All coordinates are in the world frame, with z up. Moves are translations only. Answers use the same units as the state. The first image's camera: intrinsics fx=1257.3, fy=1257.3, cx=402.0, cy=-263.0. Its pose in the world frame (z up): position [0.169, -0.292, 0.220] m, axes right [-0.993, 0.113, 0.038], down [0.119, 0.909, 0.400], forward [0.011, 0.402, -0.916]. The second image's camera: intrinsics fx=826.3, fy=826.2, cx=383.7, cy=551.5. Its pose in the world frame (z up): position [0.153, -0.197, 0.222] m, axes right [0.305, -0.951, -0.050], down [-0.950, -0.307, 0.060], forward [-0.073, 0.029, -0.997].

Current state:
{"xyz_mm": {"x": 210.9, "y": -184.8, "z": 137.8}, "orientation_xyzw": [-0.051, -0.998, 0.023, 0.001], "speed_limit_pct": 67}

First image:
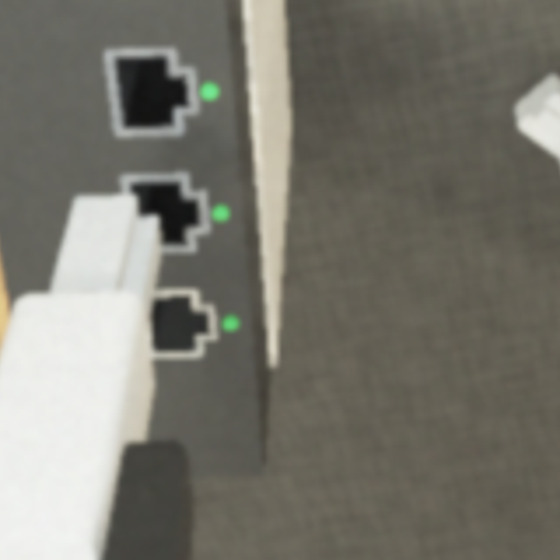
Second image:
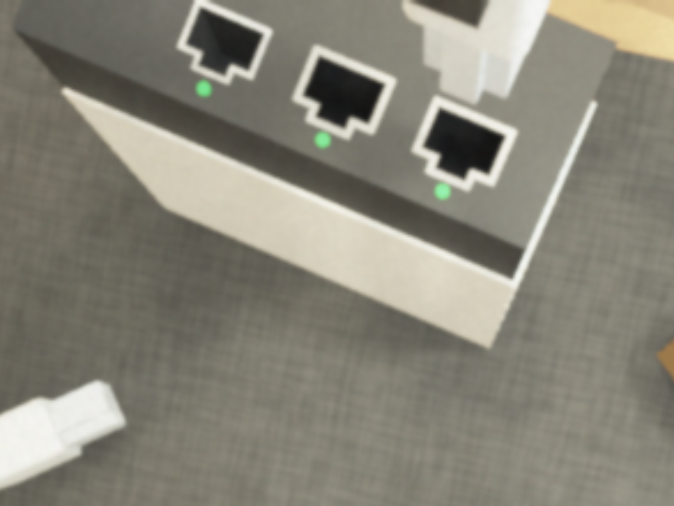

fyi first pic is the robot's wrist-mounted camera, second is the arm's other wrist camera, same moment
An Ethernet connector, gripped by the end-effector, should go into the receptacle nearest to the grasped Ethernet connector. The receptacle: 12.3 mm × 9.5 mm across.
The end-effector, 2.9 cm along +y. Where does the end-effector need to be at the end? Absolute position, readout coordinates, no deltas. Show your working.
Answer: Now at {"x": 210.9, "y": -184.8, "z": 137.8}
Move by {"x": 0.0, "y": 29.0, "z": 0.0}
x: 210.9 + 0.0 = 210.9
y: -184.8 + 29.0 = -155.8
z: 137.8 + 0.0 = 137.8
So: {"x": 210.9, "y": -155.8, "z": 137.8}
